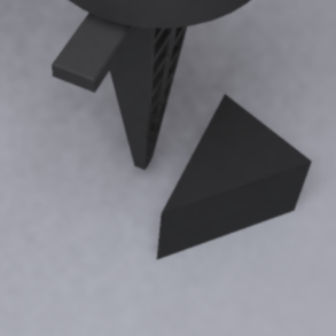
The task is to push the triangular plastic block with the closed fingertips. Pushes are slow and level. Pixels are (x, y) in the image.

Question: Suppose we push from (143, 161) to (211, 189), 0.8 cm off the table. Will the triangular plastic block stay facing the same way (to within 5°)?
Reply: Yes
